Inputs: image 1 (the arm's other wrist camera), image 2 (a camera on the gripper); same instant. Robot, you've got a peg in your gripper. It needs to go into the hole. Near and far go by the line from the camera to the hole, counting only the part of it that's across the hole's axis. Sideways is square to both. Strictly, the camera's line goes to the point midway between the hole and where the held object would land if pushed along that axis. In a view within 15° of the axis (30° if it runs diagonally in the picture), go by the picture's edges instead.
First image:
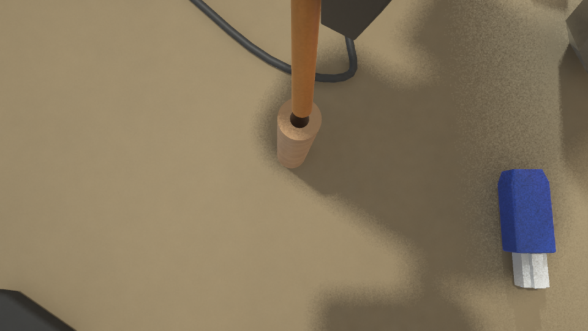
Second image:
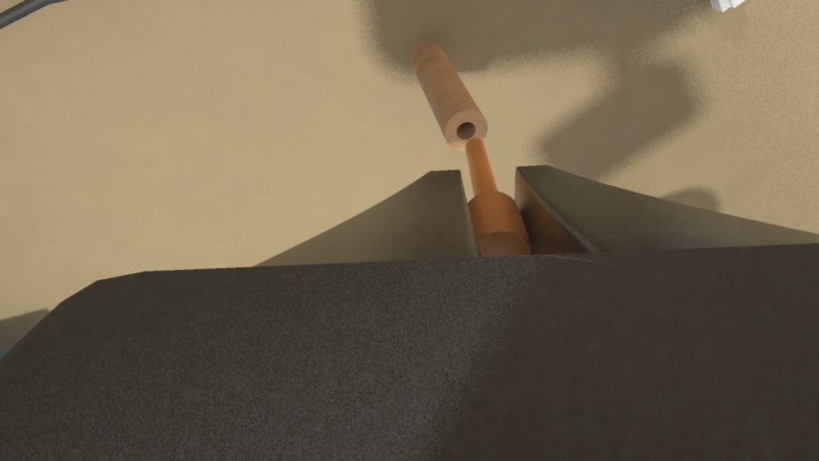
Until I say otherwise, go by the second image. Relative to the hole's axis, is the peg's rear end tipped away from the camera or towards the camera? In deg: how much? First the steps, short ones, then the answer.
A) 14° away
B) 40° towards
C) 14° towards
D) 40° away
If it were straight, the peg would be seen about 33° from end-on
It's seen about 19° from end-on
Its rear end leans 33 - 19 = 14° towards the camera, so its leading end points away from the camera
Answer: C

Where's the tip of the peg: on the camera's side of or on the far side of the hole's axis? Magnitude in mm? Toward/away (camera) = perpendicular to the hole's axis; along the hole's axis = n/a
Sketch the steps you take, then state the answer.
The second image: leading end at (474, 147), hole at (466, 131)
The first image: leading end at (302, 108), hole at (299, 118)
Let g be the gap along the axis, d the offset away from the second image's camera, and s the offset to the right in the second image
s ≈ 0.0 mm
In the second image it looks 5.3 mm out along the axis: 0.52 g + 0.86 d = 5.3
In the first image it looks 2.8 mm out along the axis: 0.27 g - 0.96 d + 0.06 s = 2.8
Solving: g = 10.2 mm, d = 0.0 mm
Answer: 0.0 mm

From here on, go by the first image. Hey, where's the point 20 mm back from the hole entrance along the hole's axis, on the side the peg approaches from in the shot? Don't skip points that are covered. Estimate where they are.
(304, 97)

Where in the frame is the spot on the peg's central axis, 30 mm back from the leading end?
(304, 30)

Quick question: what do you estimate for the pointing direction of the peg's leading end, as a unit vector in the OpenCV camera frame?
[0.00, 0.39, 0.92]

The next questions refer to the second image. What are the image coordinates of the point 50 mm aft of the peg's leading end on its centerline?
(493, 226)

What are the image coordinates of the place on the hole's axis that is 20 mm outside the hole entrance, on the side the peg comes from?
(484, 164)

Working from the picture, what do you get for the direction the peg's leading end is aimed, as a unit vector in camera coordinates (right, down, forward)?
[0.04, -0.46, 0.89]

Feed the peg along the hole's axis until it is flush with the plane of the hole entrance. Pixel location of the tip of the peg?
(466, 130)

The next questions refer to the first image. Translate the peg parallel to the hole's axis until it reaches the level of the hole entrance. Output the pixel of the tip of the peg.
(299, 118)

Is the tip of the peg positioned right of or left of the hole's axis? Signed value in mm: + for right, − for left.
0.0

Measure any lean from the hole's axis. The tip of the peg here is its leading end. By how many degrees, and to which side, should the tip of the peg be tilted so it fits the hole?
6° to the left

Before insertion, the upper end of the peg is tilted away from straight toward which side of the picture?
Left

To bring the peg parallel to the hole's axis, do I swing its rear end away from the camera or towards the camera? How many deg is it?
towards, 14°

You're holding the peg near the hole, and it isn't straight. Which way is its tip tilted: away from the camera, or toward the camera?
toward
